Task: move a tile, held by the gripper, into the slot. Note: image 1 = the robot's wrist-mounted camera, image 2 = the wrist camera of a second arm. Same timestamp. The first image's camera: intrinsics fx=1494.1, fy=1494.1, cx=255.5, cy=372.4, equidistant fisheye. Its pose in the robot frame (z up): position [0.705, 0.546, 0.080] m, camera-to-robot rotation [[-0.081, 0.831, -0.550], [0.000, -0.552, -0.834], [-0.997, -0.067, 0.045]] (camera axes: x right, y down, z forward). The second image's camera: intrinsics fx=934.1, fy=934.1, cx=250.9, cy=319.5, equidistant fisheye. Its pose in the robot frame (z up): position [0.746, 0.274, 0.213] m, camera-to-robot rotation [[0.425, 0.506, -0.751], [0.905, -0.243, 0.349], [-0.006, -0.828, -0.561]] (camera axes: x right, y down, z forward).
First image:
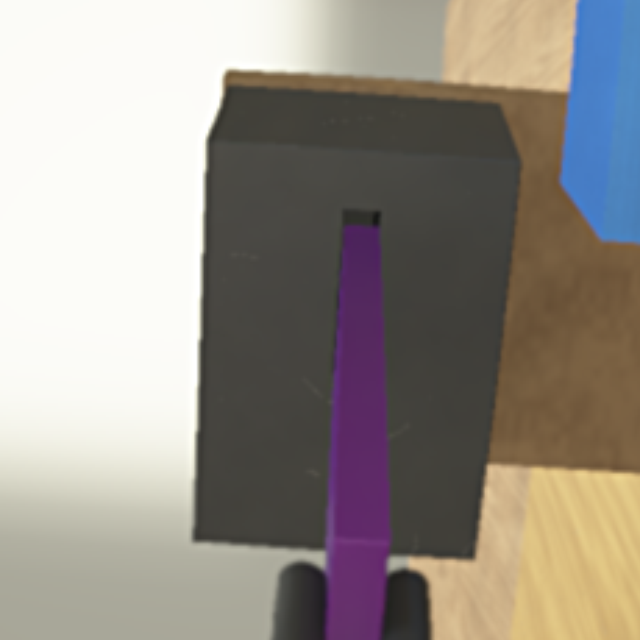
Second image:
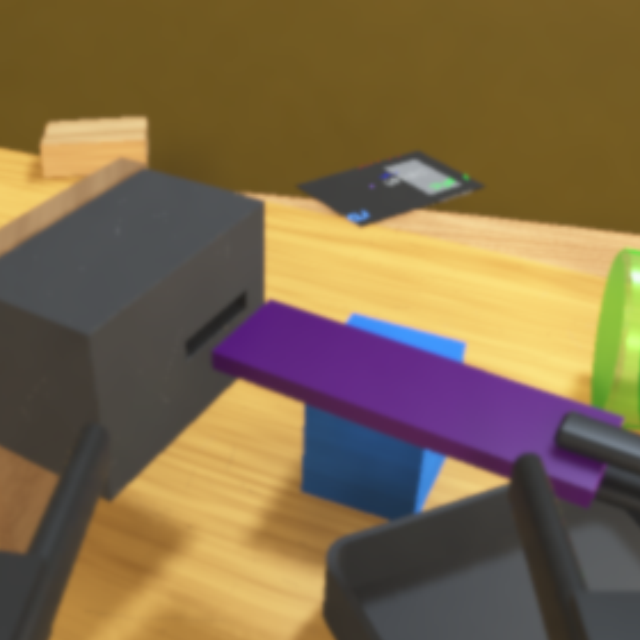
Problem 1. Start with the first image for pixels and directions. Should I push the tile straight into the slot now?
Yes. It's lined up and straight, so push it straight in.
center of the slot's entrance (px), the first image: (356, 294)
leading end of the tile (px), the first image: (356, 310)
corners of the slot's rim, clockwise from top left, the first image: (344, 210), (380, 212), (368, 376), (333, 373)
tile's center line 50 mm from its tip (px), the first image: (354, 451)
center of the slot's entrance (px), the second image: (217, 324)
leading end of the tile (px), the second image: (241, 332)
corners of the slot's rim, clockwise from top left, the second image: (185, 342), (246, 290), (246, 307), (187, 360)
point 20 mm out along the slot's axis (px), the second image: (283, 347)
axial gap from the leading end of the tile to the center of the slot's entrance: 7.3 mm
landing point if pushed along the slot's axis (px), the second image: (218, 323)
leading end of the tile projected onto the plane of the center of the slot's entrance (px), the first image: (356, 294)
